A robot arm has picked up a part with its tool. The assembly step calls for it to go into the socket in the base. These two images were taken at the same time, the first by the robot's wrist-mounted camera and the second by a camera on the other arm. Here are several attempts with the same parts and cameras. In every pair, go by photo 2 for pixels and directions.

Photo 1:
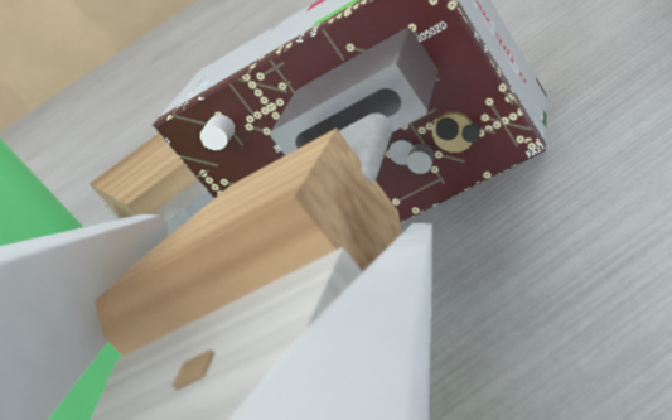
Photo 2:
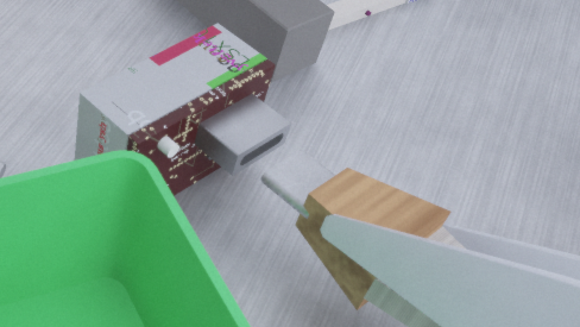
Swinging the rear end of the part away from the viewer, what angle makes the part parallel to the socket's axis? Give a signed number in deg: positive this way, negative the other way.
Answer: 0

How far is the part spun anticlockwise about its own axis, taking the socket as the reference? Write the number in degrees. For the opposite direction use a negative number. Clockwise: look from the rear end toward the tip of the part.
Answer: 0

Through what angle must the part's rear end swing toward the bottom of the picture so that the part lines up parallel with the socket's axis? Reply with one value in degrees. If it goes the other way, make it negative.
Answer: 0

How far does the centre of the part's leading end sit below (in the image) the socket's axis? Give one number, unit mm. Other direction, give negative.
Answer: 0.0

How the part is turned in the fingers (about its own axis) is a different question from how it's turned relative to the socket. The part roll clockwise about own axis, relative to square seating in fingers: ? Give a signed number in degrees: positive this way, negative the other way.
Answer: -31

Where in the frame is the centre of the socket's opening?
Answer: x=262, y=149

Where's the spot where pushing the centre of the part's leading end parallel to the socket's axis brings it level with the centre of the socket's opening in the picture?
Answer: x=262, y=149

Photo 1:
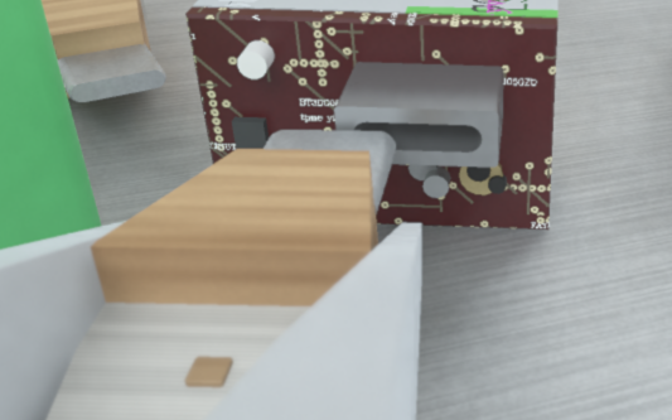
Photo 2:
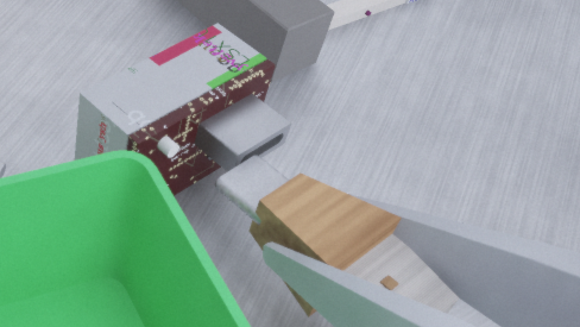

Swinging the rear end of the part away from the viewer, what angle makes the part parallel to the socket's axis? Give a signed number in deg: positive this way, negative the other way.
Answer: 0

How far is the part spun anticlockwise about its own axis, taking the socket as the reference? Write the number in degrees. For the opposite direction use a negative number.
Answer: 1

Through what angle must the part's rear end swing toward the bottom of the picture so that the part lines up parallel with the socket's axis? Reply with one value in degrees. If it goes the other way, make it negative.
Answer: 0

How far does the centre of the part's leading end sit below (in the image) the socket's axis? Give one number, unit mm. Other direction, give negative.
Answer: 9.6

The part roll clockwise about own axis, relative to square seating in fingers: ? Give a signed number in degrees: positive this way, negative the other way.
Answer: -1

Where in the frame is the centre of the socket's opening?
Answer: x=262, y=149

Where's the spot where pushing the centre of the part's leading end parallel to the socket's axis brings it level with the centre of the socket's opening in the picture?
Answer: x=233, y=168

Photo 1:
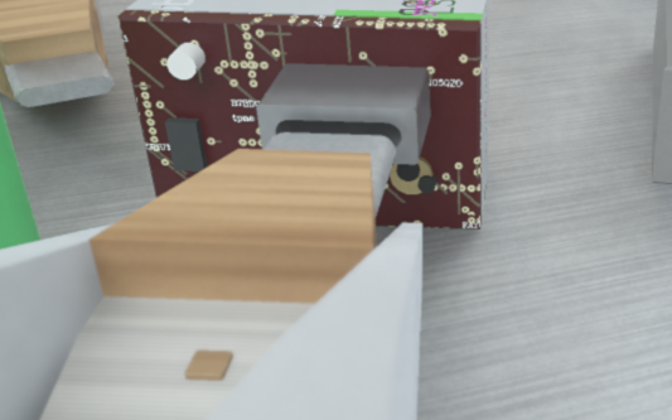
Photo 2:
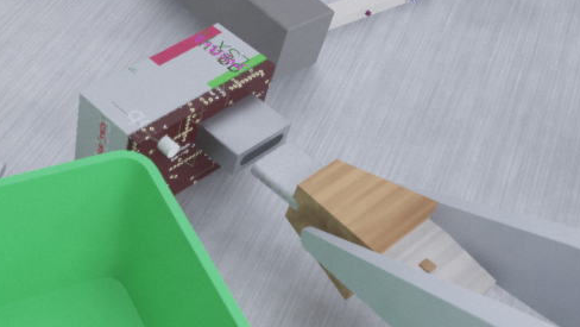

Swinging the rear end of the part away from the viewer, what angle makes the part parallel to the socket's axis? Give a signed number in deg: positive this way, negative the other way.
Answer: 0

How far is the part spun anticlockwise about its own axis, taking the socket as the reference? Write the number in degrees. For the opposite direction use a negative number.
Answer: 0

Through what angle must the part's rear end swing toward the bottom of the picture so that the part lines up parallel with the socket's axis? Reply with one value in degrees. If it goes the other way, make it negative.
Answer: 0

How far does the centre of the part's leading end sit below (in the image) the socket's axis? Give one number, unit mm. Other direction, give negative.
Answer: 0.0

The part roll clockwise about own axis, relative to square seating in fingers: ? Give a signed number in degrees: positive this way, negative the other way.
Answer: 0

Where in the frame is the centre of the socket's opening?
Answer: x=262, y=149

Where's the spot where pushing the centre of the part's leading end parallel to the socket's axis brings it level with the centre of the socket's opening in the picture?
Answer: x=262, y=149

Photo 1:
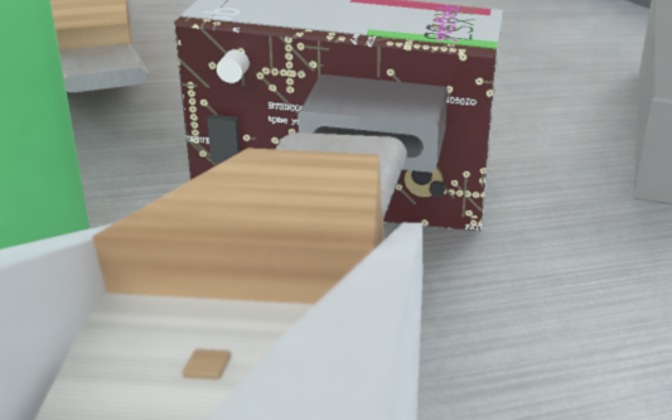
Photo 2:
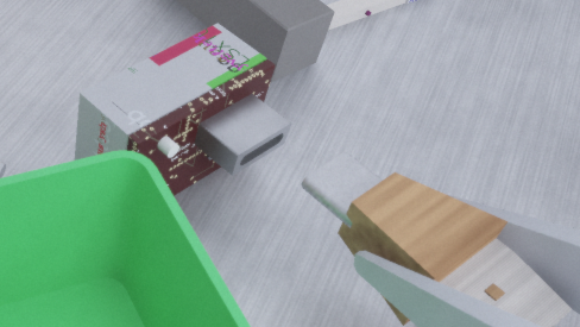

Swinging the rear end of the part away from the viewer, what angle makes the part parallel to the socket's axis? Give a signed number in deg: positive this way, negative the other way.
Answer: 1

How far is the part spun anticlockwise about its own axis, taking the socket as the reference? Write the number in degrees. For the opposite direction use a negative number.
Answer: 4

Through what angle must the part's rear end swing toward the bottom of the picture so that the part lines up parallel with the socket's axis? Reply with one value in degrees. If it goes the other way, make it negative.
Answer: -1

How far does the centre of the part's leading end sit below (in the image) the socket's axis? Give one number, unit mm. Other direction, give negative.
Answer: -6.4

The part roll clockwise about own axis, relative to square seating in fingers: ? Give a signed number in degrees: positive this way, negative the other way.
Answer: 0

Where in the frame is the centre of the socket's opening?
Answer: x=262, y=149

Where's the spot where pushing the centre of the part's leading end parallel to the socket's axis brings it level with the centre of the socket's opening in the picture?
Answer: x=269, y=127

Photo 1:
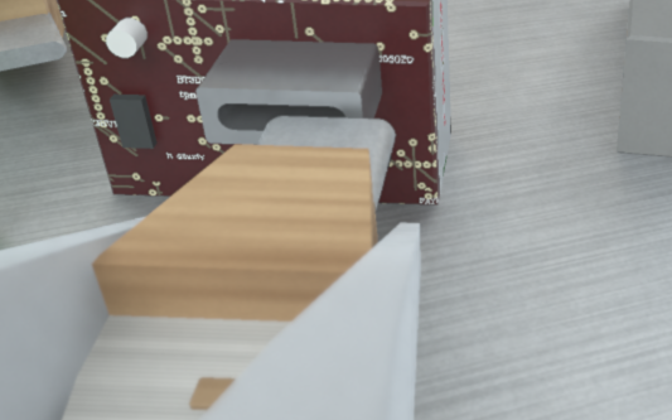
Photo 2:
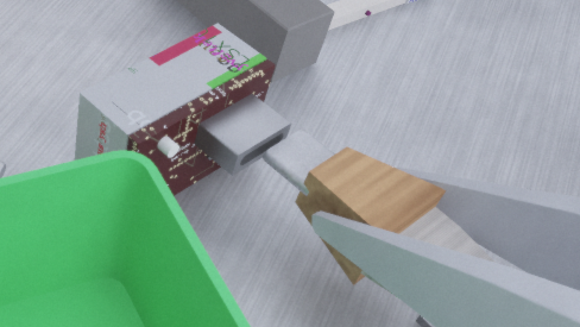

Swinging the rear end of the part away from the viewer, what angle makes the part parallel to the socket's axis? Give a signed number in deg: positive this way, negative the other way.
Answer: -1

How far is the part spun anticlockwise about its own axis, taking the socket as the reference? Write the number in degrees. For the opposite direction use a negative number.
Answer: 0

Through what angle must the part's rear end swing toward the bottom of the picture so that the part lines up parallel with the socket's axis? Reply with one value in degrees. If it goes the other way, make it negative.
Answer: -1

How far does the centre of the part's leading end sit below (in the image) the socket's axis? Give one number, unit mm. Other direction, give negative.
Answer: -5.1

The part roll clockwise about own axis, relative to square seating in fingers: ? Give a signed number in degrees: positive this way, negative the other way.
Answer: 0

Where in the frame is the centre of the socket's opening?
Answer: x=262, y=149

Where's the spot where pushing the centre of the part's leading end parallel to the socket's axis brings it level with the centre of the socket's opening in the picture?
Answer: x=278, y=140

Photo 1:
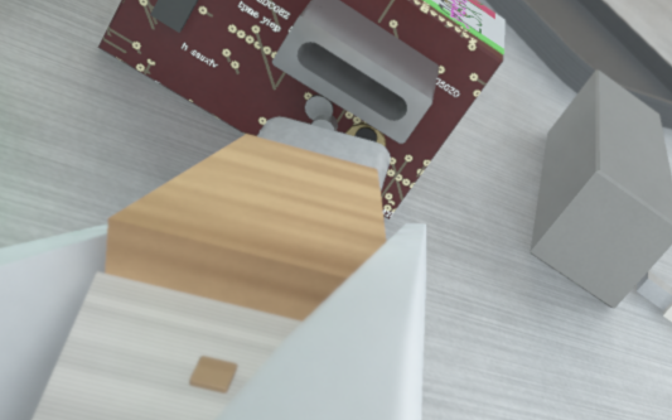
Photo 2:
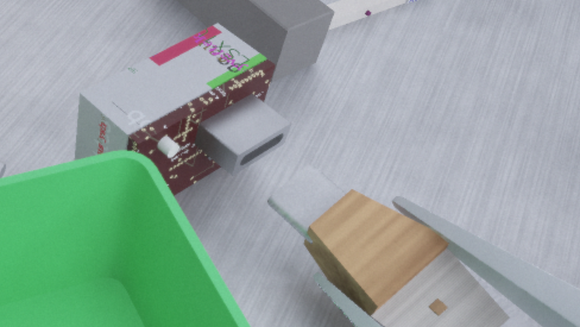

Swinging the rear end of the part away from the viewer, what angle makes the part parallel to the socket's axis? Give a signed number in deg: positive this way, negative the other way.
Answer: -4

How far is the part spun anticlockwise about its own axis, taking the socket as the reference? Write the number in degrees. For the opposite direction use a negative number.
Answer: 19

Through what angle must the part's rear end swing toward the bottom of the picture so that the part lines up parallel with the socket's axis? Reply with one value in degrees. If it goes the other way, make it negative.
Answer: -3

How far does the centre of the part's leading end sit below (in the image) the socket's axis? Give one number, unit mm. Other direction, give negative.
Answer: 2.8

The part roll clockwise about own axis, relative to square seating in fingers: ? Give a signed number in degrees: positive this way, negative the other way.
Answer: 15

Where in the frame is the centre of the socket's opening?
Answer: x=262, y=149

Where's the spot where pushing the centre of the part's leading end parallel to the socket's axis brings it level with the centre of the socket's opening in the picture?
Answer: x=260, y=159
